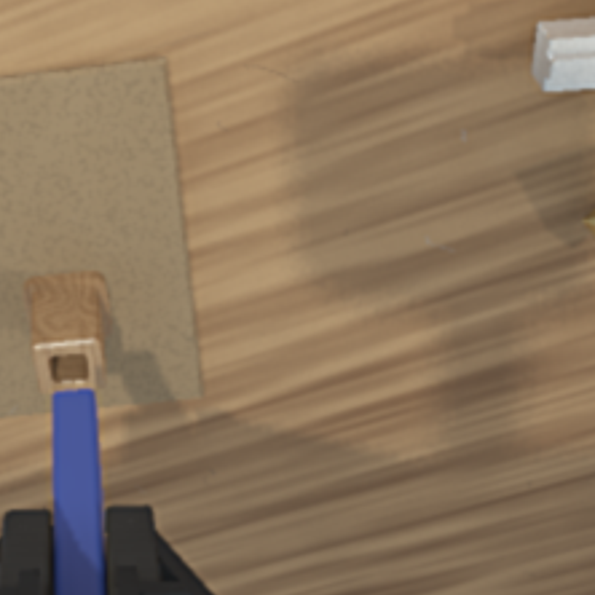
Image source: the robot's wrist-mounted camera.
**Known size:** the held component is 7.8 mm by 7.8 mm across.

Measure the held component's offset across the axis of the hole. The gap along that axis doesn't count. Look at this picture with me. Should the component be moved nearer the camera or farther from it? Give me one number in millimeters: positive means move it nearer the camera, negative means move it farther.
-20.6 mm
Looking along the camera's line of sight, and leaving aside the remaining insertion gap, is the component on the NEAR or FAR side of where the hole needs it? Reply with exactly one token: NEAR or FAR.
NEAR
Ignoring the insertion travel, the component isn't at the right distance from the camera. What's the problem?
It's too close to the camera.
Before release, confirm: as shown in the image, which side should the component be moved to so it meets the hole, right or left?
Left
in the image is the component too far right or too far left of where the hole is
too far right
